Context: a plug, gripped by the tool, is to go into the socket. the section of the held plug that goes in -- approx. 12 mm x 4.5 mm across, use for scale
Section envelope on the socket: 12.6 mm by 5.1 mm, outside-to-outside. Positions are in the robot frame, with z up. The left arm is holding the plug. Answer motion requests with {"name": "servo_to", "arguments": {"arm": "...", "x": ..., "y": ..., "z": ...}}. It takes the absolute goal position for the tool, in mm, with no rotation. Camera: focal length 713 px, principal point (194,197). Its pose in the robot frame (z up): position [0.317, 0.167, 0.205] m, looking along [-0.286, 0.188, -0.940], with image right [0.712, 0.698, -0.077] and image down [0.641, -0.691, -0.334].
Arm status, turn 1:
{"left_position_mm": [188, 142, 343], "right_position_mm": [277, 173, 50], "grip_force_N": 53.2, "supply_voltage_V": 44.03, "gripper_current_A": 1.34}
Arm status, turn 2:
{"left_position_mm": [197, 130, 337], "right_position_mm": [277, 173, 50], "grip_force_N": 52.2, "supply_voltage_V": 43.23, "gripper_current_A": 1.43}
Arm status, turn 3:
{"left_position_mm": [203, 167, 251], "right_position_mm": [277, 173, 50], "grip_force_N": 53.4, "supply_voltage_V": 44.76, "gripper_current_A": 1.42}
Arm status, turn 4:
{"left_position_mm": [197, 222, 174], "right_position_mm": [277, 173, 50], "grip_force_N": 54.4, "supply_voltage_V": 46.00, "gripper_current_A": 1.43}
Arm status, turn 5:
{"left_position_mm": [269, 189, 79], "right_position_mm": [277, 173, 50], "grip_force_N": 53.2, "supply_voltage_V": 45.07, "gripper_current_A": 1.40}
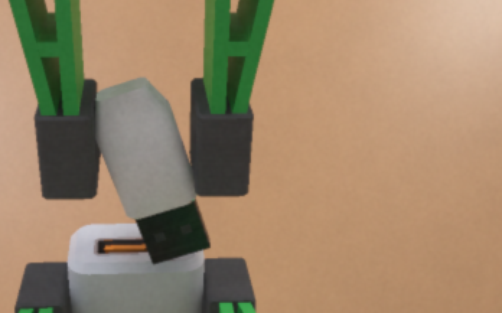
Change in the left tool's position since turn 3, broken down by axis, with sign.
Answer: [66, 22, -172]
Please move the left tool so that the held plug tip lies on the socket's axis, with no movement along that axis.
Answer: {"name": "servo_to", "arguments": {"arm": "left", "x": 258, "y": 184, "z": 76}}
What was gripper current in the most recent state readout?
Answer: 1.40 A
